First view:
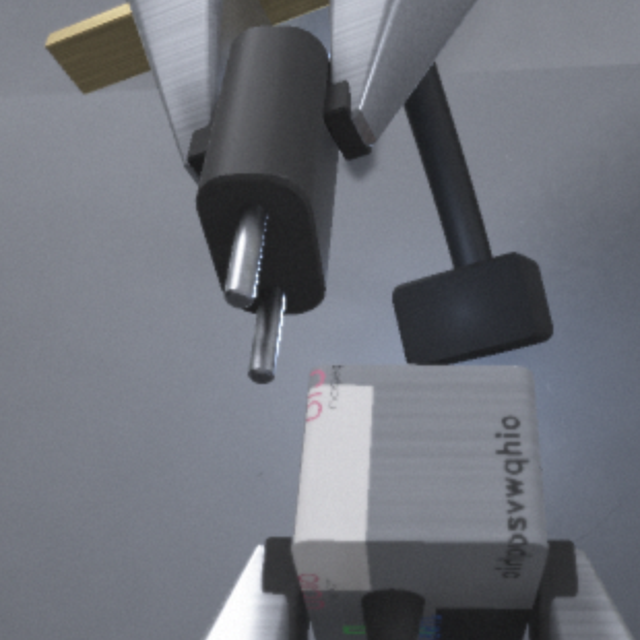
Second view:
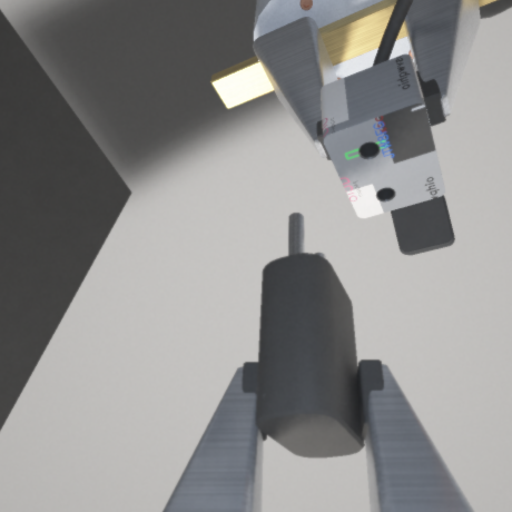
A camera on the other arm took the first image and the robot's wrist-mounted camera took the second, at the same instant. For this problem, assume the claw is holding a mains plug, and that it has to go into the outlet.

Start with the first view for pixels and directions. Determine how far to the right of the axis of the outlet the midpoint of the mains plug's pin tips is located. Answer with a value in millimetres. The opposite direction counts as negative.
-22.9
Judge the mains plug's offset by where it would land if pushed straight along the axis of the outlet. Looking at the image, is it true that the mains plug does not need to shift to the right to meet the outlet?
No
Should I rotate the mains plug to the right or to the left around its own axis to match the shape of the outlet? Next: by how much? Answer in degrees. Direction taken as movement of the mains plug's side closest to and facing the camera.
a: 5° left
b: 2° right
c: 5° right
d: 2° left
b
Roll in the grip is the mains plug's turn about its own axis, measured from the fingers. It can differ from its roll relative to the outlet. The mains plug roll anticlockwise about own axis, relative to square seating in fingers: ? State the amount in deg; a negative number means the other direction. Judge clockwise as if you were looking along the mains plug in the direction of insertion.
19
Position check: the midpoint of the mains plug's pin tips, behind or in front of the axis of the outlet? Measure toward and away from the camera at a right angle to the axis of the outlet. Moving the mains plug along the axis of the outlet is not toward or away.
behind
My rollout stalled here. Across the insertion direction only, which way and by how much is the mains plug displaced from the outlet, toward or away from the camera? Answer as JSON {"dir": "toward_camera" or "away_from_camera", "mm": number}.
{"dir": "away_from_camera", "mm": 3.4}
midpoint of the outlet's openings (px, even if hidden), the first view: (397, 438)
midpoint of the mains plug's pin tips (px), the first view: (250, 341)
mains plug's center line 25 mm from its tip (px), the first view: (268, 227)
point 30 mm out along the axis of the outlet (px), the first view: (402, 281)
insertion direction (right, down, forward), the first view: [-0.01, 0.82, -0.58]
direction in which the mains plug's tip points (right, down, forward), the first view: [-0.01, 0.82, -0.58]
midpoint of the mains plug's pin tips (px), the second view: (308, 237)
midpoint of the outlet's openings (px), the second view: (377, 173)
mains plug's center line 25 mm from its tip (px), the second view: (309, 308)
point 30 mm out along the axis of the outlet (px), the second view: (389, 250)
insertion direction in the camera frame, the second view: [0.00, -0.81, 0.59]
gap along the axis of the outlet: 17.4 mm
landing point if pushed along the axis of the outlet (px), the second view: (306, 195)
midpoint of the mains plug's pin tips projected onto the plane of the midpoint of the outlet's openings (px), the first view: (235, 437)
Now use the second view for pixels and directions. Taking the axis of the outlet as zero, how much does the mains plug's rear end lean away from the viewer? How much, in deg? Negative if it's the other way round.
0
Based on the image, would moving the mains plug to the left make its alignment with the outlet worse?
Yes
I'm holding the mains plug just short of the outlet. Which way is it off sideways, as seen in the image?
Left.
